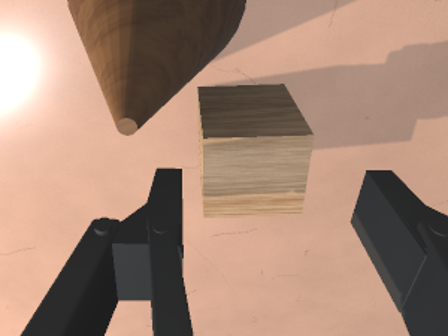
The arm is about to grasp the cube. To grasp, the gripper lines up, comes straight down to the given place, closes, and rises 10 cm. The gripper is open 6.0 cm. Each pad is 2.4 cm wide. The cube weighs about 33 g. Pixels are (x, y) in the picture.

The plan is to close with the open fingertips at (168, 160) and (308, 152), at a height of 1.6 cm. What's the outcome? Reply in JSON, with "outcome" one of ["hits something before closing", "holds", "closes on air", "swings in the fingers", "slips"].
{"outcome": "holds"}
